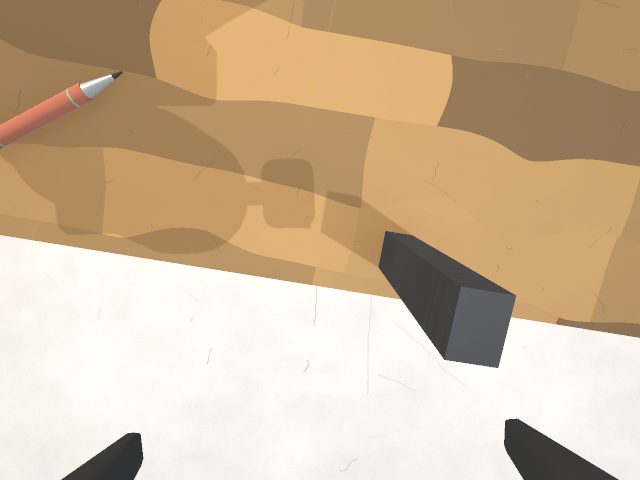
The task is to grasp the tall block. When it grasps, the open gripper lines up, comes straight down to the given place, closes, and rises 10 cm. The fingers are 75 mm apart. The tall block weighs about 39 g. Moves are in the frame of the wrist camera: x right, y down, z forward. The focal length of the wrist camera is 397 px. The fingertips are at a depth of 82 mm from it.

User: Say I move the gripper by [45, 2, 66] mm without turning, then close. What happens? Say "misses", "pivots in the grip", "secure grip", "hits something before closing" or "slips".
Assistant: misses
